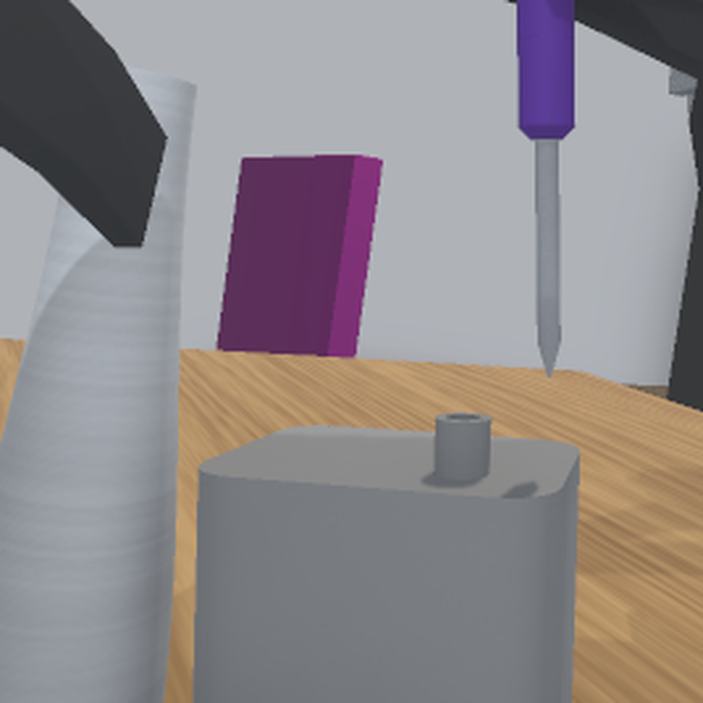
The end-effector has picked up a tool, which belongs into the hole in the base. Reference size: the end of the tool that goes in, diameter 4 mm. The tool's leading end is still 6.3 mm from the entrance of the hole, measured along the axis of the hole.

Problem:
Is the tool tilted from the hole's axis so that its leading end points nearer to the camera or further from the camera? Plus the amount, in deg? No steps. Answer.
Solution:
2° further
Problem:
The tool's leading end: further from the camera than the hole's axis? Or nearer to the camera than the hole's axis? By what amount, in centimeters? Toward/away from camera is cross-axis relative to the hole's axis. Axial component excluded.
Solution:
Can't tell exactly from this view: probably between 0.00 cm and 1.00 cm further. A closer look or another angle would help.
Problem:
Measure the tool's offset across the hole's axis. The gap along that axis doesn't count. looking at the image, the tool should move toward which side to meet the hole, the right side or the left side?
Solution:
the left side
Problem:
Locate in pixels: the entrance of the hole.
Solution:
(463, 417)
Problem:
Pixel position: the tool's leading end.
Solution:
(549, 377)
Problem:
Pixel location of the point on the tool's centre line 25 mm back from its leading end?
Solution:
(547, 229)
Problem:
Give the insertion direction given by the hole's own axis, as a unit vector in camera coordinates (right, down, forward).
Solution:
[-0.03, 1.00, 0.02]
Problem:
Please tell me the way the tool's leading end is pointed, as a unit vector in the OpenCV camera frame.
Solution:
[0.01, 1.00, 0.06]
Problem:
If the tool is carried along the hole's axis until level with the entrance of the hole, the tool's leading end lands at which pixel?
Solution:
(548, 414)
